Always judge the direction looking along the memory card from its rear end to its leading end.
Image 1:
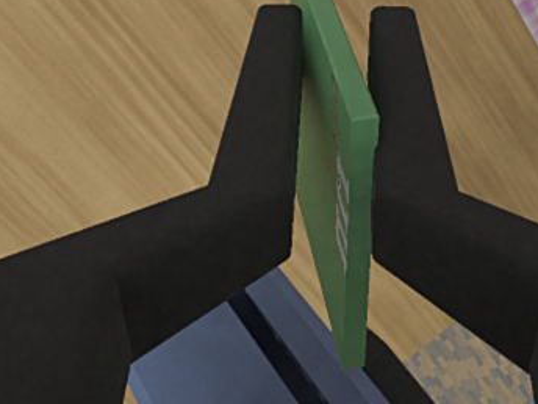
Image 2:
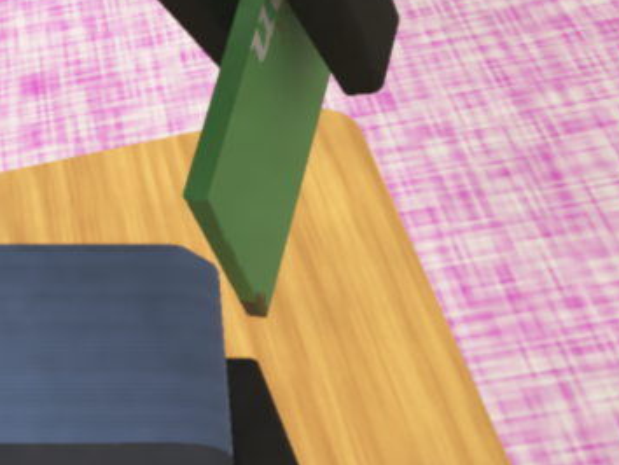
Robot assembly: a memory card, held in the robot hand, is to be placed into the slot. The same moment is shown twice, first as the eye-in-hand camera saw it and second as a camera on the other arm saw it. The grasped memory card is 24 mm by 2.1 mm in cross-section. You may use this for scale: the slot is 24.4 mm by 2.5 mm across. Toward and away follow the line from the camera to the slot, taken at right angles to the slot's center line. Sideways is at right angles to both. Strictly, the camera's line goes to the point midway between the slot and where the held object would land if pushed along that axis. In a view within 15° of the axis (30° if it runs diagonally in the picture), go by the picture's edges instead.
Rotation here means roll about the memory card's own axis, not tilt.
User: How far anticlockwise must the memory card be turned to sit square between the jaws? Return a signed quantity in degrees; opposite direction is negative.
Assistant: -14

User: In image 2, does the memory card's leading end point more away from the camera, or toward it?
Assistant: Toward

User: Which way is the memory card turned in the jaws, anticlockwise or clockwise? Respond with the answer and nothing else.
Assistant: Anticlockwise
